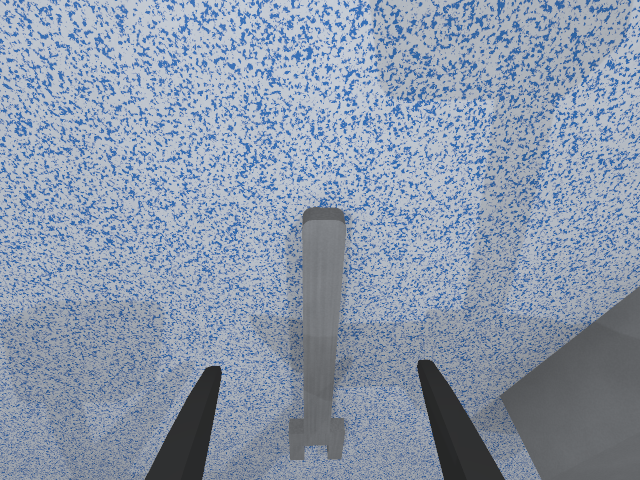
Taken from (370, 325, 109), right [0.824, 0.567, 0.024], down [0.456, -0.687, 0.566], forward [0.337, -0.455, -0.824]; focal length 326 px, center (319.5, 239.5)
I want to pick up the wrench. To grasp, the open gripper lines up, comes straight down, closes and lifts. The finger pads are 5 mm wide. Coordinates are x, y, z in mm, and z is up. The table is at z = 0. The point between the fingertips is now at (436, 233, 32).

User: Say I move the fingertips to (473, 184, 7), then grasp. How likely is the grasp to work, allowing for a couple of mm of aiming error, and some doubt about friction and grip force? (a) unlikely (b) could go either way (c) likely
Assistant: b

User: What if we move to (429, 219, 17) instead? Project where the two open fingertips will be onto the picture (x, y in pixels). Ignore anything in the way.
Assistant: (200, 350) and (374, 345)

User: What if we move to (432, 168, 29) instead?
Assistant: (157, 428) and (316, 423)

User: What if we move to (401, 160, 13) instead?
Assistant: (103, 387) and (256, 383)

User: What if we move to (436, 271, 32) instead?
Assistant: (268, 312) and (495, 306)
